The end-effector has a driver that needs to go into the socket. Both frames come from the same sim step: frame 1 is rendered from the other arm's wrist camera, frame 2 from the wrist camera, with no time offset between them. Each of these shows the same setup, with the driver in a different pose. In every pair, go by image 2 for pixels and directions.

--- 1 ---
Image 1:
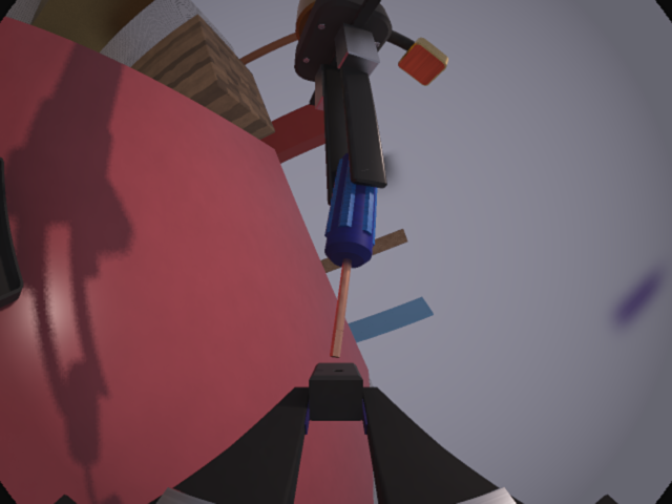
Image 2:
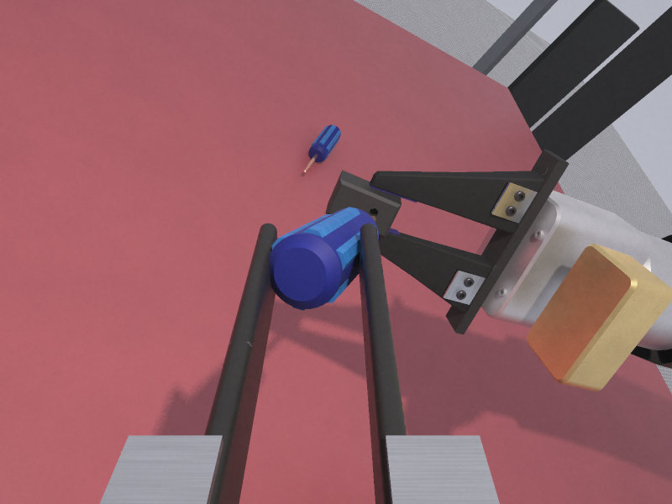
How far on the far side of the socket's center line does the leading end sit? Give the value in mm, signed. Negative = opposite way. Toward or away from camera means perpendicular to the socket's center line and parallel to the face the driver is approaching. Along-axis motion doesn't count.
1.2
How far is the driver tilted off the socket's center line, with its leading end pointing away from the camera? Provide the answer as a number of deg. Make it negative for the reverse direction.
13
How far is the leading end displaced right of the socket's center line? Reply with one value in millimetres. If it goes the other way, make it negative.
-0.5

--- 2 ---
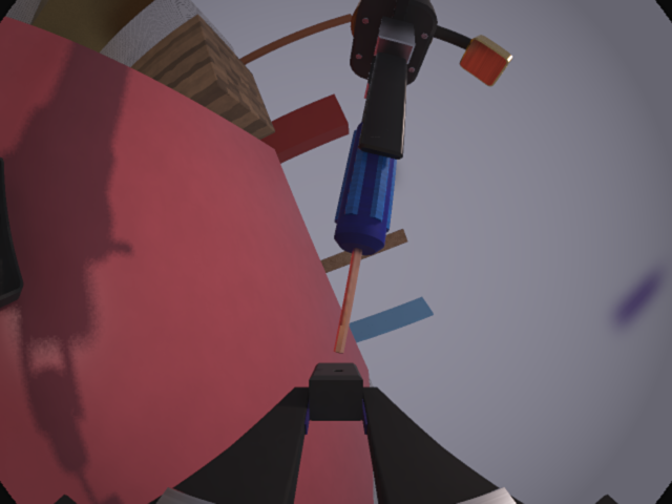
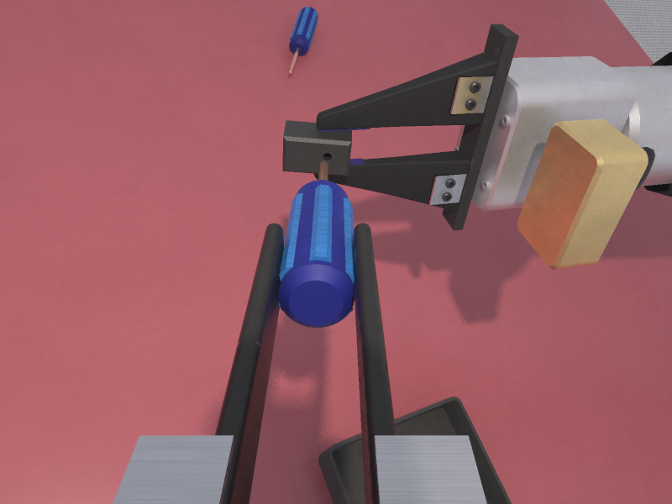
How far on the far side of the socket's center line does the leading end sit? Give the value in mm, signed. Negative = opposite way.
-0.1
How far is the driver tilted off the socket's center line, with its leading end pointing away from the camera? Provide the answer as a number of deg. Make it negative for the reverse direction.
11
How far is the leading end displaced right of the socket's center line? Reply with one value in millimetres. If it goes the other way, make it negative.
-1.3

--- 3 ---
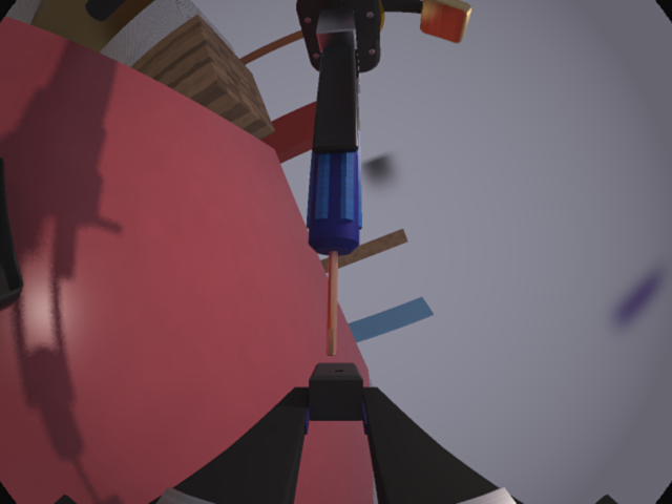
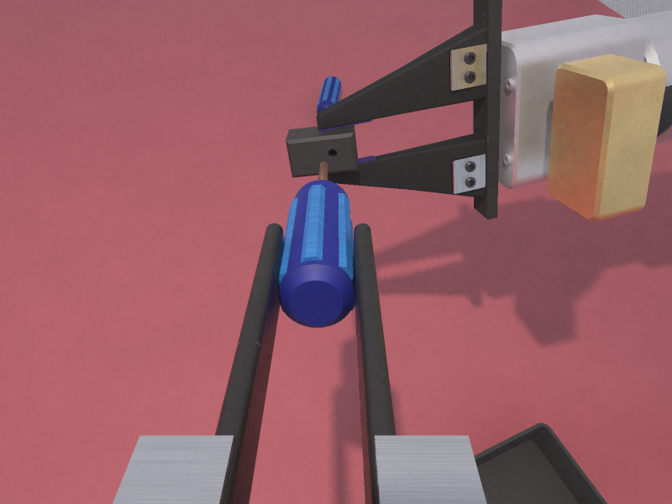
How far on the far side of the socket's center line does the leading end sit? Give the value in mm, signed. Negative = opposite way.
3.5
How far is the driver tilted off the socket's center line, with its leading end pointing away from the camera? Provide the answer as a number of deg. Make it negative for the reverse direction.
2
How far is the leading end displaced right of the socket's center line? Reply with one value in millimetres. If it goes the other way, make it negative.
-3.1

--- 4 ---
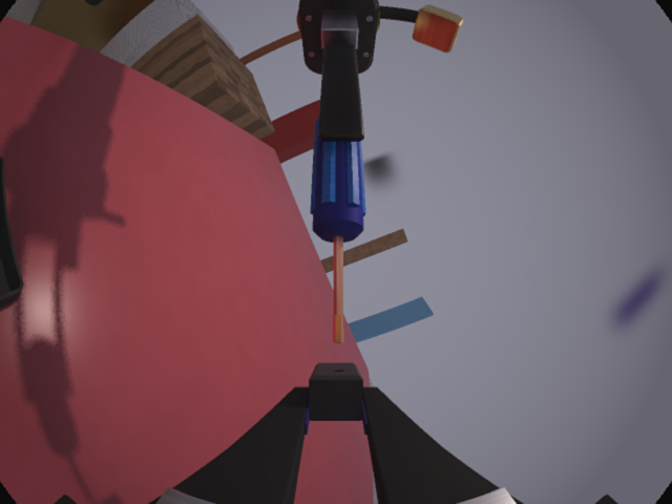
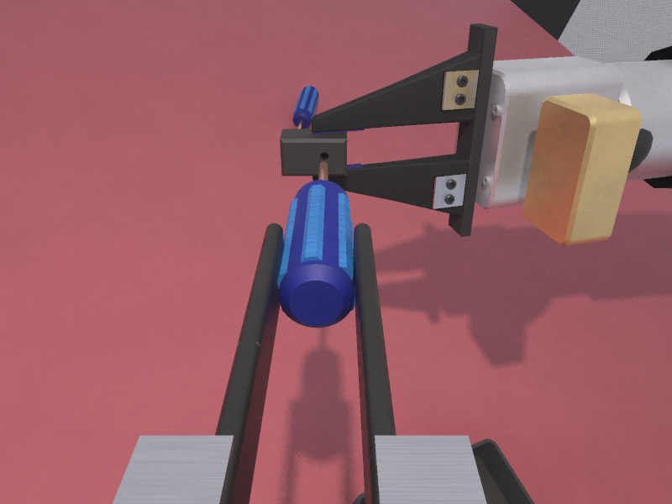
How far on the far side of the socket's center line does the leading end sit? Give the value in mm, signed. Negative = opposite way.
0.0
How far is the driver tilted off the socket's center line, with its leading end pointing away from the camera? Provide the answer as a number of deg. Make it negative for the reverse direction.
0
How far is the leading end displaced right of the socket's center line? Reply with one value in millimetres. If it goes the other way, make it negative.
0.0
